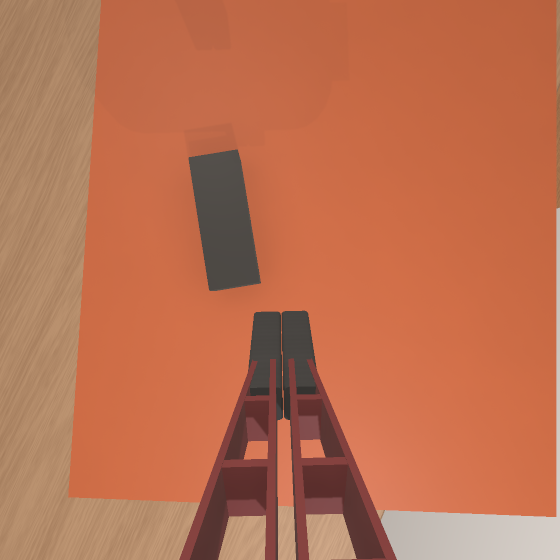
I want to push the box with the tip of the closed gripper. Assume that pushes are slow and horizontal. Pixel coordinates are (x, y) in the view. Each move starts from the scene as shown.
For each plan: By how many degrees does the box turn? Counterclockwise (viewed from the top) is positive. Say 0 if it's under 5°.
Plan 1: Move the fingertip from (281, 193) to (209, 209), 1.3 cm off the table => 19
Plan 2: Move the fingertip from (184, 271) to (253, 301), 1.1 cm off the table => 25
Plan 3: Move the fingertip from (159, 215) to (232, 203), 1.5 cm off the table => -21
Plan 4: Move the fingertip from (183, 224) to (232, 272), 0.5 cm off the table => 22
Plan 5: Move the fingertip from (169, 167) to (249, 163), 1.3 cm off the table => -46
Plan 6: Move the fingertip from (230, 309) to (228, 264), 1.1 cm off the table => 0
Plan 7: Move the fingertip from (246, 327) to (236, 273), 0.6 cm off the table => 0
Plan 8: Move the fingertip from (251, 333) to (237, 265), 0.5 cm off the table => 0
